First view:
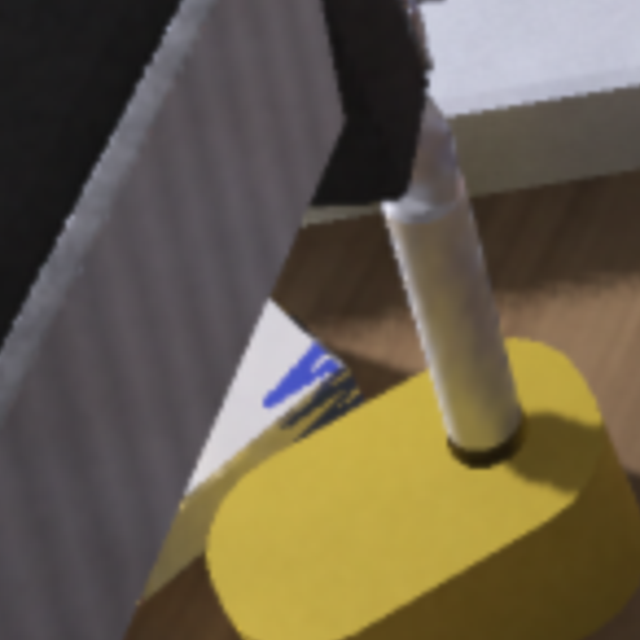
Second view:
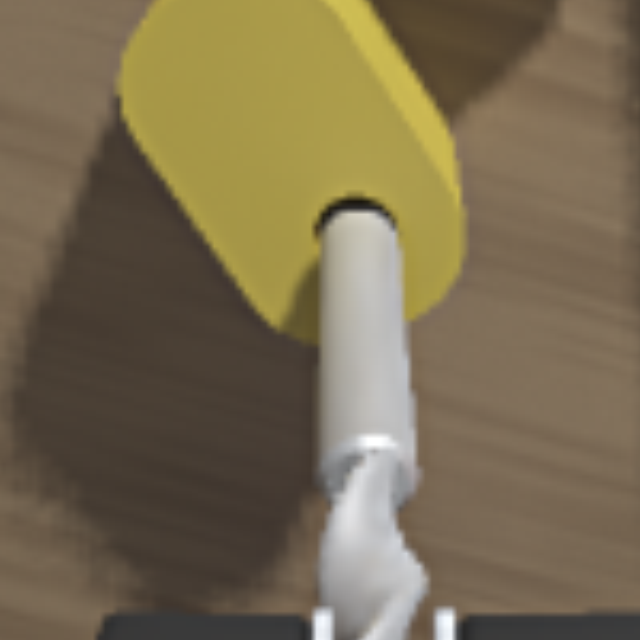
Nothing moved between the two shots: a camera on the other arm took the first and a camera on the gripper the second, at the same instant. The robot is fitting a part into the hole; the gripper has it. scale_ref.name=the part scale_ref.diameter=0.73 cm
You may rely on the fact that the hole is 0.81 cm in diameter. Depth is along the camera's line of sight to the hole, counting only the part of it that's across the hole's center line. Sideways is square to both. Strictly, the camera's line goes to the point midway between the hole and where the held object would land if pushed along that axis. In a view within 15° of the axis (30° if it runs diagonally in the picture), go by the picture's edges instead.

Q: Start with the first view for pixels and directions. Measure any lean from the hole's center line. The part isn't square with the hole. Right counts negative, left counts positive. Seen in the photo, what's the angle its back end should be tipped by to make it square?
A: 5°
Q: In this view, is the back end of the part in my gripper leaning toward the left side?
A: No
